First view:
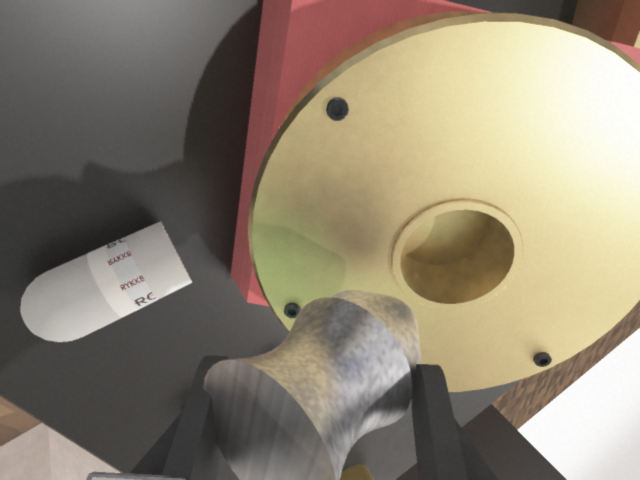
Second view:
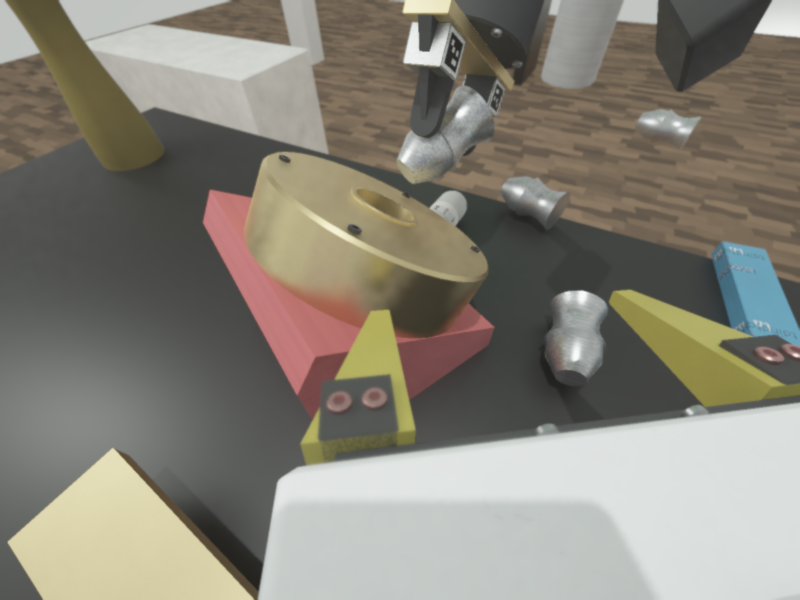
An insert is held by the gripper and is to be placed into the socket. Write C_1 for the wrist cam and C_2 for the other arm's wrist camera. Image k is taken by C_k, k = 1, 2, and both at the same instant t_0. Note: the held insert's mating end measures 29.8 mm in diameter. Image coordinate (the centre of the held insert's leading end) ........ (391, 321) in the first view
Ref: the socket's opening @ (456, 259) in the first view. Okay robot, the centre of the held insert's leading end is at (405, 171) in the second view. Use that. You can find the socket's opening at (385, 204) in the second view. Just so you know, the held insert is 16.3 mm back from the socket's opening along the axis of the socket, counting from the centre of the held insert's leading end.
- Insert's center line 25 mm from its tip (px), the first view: (340, 368)
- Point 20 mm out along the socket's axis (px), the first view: (474, 302)
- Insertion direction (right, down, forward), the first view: [0.05, -0.49, 0.87]
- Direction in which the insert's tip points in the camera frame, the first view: [0.60, -0.29, 0.75]
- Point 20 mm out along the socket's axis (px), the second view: (402, 168)
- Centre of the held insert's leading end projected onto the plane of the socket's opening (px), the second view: (393, 198)
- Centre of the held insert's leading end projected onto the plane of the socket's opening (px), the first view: (386, 286)
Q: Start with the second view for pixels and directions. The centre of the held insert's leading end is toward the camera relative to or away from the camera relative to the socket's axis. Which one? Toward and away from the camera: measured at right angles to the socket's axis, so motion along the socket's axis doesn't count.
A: Away
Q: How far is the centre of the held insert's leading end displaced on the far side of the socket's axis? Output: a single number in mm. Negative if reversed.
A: +22
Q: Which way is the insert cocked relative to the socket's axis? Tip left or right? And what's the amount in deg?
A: Left, 24 degrees
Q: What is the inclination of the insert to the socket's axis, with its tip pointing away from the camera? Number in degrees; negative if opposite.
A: -26
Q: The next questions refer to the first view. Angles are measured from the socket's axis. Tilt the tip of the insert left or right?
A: Left
